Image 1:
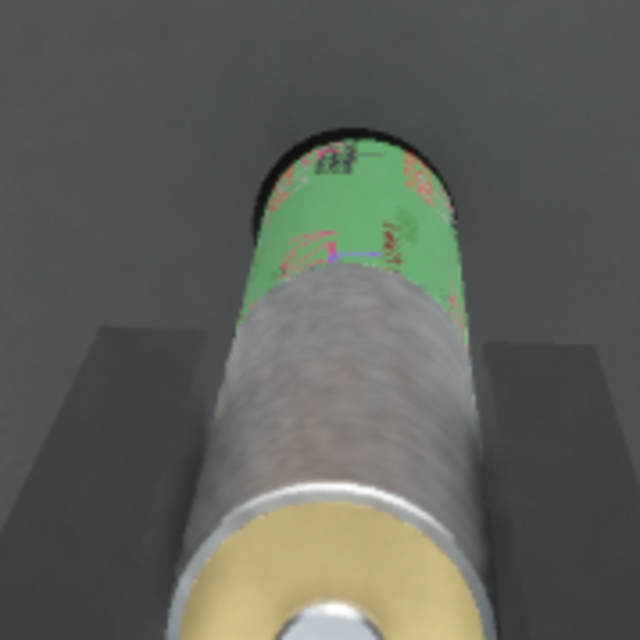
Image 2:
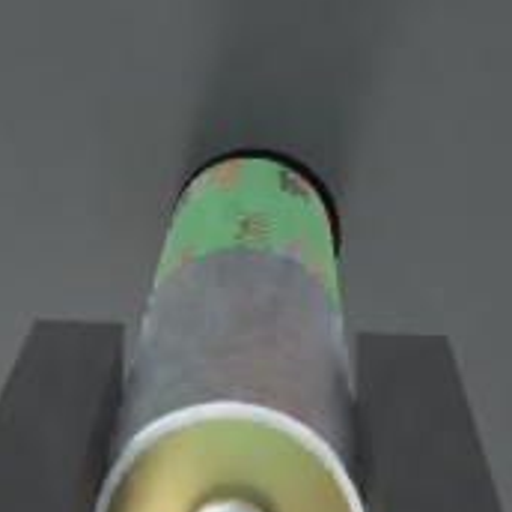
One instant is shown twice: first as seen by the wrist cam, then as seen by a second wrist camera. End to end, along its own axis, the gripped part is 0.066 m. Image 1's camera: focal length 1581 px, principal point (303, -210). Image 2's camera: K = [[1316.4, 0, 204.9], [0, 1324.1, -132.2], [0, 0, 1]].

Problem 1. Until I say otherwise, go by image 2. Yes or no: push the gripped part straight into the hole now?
Yes. It's lined up and straight, so guide it straight in.
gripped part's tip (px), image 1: (359, 232)
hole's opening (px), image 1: (354, 228)
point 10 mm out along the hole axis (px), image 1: (351, 264)
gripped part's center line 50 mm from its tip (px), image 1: (341, 505)
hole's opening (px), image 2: (255, 233)
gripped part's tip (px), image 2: (250, 237)
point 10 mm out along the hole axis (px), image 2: (253, 263)
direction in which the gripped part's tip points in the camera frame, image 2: [0.06, -0.03, 1.00]
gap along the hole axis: 1.4 mm
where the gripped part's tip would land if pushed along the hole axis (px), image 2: (250, 233)
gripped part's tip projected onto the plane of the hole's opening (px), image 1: (359, 227)
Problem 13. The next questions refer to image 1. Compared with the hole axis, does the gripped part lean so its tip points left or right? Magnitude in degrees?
0 degrees
